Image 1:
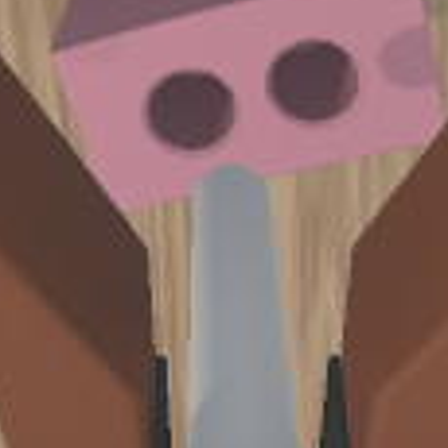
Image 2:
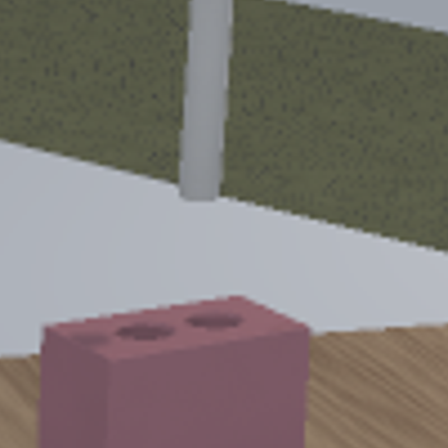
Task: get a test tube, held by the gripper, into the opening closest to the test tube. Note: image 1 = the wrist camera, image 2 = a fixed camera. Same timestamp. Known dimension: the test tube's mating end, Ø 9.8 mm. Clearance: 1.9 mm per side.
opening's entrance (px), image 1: [191, 113]
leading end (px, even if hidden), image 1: [230, 194]
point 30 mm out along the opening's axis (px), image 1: [192, 195]
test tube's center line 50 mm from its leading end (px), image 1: [240, 407]
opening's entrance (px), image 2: [212, 319]
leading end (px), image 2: [198, 197]
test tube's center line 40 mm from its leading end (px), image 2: [210, 32]
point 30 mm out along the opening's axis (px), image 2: [218, 197]
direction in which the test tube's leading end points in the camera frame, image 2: [-0.09, 0.98, 0.18]
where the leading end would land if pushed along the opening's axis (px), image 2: [192, 320]
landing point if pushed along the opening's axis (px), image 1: [224, 112]

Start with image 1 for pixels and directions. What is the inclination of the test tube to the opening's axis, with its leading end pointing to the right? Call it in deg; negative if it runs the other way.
0

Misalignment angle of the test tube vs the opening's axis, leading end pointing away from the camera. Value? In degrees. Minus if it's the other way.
2

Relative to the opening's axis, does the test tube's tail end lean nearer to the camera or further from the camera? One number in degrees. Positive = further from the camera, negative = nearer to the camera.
-2

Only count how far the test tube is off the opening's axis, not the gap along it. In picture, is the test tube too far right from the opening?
Yes

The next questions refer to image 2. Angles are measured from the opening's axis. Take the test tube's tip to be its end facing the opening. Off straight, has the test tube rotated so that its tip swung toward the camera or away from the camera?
Away from the camera

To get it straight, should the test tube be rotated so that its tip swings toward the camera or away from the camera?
Toward the camera
